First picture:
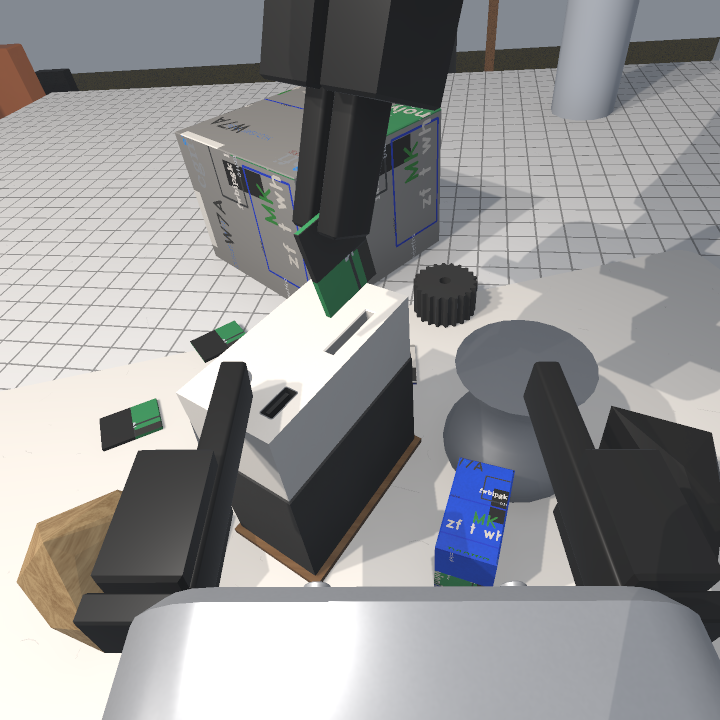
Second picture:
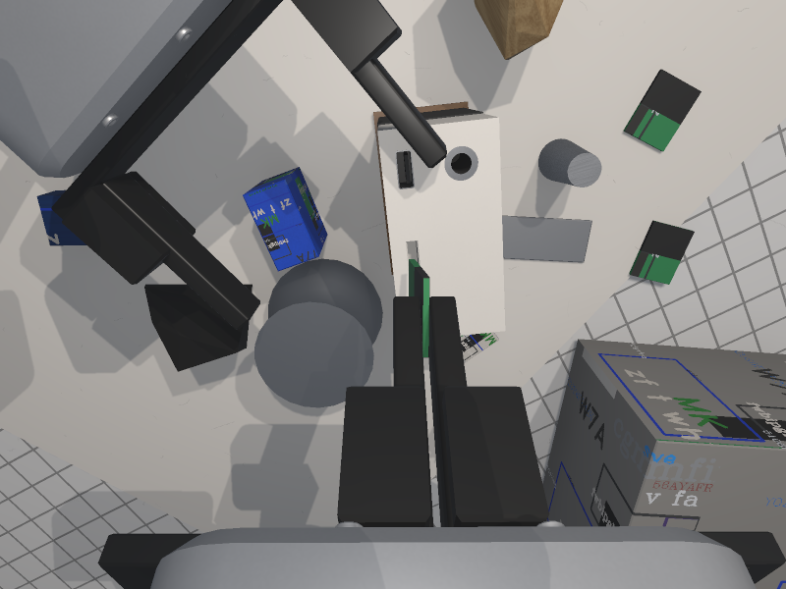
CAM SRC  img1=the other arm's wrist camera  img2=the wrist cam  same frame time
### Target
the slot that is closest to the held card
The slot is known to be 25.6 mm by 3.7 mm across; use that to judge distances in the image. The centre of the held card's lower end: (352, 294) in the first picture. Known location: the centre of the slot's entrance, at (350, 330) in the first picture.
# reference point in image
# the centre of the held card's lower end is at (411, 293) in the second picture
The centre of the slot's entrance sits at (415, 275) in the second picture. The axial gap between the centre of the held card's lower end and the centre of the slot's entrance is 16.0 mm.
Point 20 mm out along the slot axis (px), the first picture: (343, 284)
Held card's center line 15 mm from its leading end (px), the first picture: (339, 258)
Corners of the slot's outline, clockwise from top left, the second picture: (406, 242), (416, 241), (422, 305), (413, 306)
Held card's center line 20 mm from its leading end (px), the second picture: (419, 308)
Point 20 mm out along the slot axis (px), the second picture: (418, 294)
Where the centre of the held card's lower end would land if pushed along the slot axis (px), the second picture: (409, 277)
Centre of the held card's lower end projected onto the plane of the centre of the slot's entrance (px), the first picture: (356, 331)
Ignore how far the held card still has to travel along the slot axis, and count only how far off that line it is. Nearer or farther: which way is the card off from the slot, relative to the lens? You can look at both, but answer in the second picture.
Farther
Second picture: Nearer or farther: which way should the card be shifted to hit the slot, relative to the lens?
Nearer
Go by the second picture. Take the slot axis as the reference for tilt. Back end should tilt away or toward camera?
away
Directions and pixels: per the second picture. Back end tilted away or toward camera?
toward
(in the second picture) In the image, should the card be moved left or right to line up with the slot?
Right
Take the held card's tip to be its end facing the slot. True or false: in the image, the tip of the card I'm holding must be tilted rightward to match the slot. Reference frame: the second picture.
True
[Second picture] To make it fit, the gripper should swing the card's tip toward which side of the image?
Right
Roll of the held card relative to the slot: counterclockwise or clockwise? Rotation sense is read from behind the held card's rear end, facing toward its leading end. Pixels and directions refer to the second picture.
Clockwise
